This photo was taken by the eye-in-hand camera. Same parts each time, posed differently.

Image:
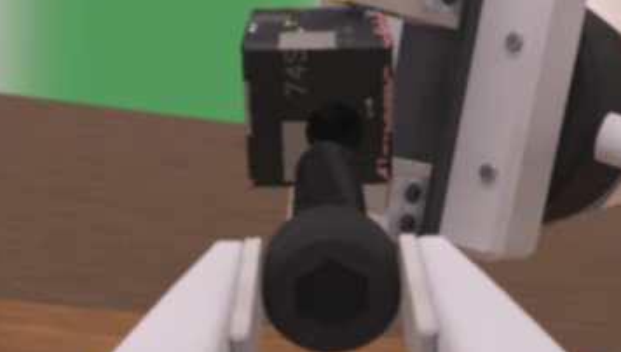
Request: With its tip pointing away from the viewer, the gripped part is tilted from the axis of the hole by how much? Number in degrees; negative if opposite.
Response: 0
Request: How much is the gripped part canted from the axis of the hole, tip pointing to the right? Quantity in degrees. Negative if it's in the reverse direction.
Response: 0
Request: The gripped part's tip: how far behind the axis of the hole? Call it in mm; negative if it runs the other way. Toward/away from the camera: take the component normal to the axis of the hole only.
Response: -1
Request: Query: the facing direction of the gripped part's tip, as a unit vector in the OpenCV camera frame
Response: [-0.03, -0.39, 0.92]
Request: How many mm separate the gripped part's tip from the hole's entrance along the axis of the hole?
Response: 28 mm

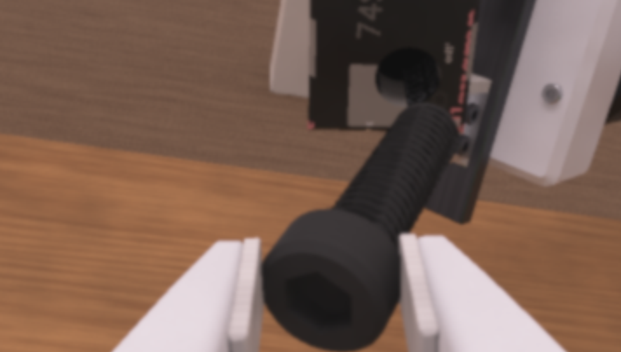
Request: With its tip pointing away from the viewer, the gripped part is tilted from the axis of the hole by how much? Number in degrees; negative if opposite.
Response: 5
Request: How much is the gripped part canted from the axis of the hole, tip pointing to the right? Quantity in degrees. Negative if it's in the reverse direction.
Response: 22
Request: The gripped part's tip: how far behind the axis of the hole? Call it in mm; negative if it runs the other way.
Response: 2
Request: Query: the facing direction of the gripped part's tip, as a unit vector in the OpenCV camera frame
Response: [0.36, -0.55, 0.76]
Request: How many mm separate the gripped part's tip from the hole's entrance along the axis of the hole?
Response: 18 mm

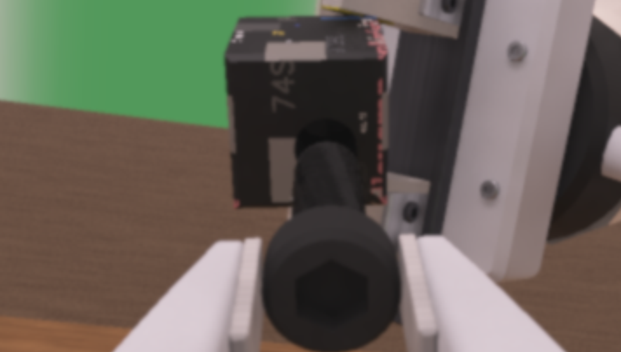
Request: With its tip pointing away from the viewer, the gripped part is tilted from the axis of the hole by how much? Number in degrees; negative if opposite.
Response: 0
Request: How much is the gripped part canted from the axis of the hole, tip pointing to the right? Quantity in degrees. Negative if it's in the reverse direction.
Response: 0
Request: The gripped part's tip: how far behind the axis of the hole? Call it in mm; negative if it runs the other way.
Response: 0
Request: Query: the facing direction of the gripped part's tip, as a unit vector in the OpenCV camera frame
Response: [-0.03, -0.39, 0.92]
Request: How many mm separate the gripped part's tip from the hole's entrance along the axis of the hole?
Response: 13 mm

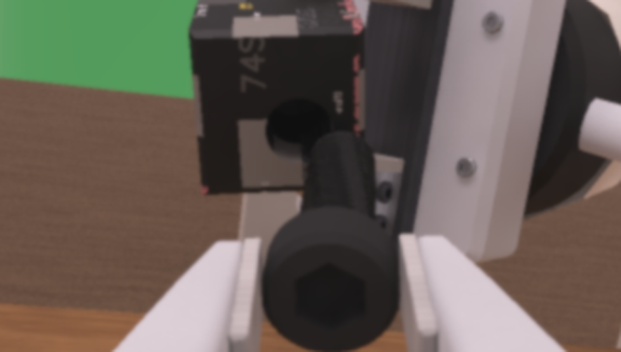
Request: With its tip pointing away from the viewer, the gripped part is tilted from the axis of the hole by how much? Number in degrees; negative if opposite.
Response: 0
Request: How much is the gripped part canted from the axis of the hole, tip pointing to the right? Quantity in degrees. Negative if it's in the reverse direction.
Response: 6
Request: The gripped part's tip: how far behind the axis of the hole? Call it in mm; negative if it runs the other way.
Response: 5
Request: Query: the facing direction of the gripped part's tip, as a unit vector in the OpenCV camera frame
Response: [0.03, -0.44, 0.90]
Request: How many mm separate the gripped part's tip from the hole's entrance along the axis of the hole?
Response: 5 mm

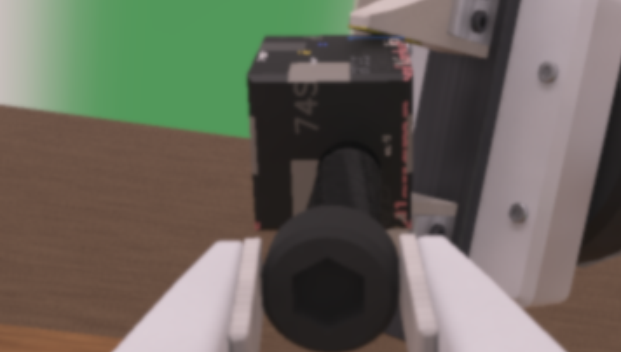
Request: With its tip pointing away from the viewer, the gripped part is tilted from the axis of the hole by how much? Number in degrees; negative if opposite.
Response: 1
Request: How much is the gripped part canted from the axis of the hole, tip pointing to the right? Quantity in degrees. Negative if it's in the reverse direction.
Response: 3
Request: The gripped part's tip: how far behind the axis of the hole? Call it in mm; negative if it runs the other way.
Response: -2
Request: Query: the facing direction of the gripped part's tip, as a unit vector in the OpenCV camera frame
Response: [0.06, -0.36, 0.93]
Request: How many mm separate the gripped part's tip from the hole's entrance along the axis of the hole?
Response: 9 mm

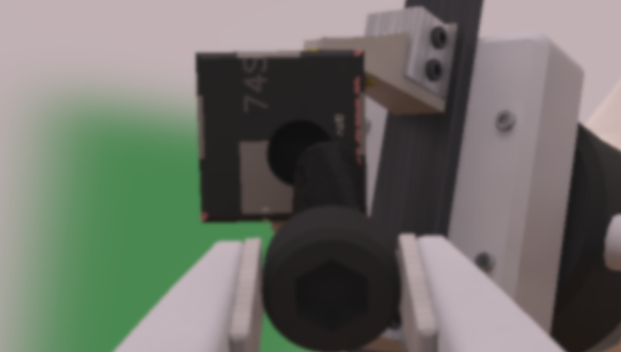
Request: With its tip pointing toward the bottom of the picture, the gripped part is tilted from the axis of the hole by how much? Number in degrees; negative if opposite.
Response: -18
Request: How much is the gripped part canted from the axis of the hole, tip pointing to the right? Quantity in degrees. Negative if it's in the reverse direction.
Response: -1
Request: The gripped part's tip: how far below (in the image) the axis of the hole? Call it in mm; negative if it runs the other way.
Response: 3
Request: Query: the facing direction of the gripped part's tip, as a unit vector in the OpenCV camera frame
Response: [-0.03, -0.39, 0.92]
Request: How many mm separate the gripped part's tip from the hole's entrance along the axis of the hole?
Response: Unclear when looking along the axis: about 0 to 4 mm. A side view would settle it.

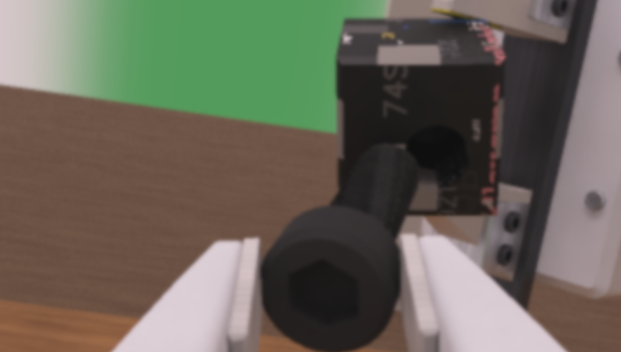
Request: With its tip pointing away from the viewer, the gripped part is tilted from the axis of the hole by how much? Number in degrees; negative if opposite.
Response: 1
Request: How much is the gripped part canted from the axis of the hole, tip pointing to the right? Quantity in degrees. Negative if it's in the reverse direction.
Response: 10
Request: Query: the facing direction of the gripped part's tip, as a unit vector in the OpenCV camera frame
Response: [0.21, -0.38, 0.90]
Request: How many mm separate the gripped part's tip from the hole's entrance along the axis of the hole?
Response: 8 mm
